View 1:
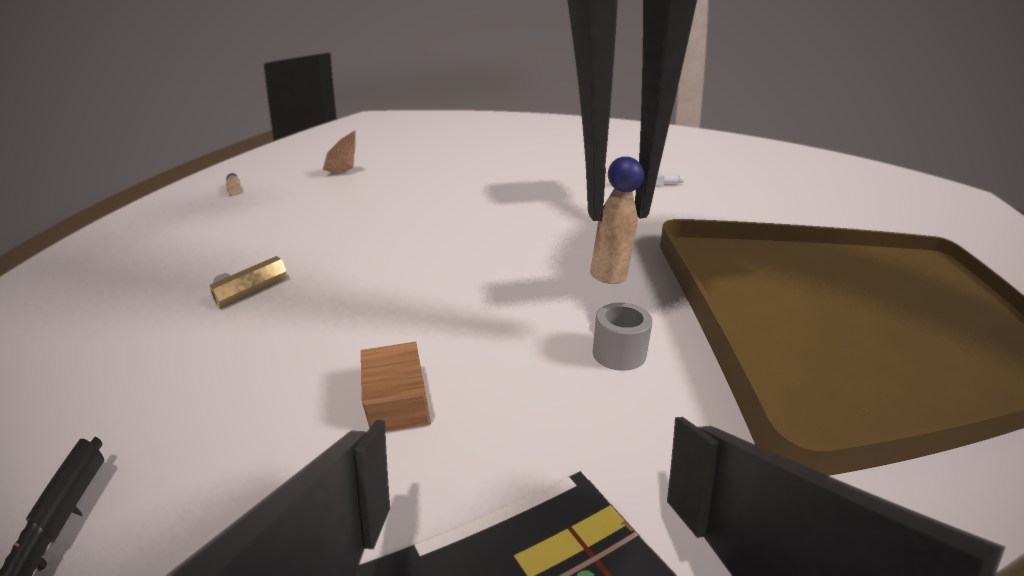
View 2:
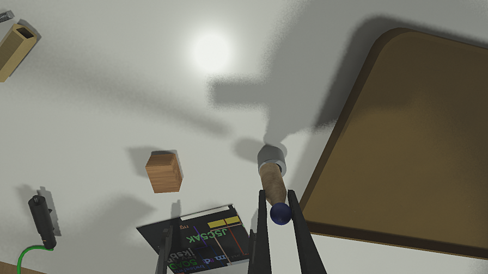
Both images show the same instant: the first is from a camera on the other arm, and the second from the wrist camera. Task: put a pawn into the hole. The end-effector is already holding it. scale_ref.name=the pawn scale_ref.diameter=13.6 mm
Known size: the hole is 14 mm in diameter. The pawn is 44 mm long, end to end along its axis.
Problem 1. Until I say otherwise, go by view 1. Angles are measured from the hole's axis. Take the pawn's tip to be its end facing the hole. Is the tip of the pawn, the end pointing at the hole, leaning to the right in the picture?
No
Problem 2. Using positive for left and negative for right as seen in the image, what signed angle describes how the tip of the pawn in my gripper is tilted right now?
5°
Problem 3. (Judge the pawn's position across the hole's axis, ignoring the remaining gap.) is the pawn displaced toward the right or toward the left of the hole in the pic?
toward the left
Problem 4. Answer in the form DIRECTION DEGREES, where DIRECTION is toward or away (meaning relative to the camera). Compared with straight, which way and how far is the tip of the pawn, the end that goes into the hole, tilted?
toward 2
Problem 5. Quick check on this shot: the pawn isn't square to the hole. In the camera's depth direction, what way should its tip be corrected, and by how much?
Away from the camera, 2°
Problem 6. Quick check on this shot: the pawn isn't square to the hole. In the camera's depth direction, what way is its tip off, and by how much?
Toward the camera, 2°
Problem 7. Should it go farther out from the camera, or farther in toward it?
Farther in toward the camera, 8 mm.
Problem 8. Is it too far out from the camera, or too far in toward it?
Too far out from the camera, 8 mm.
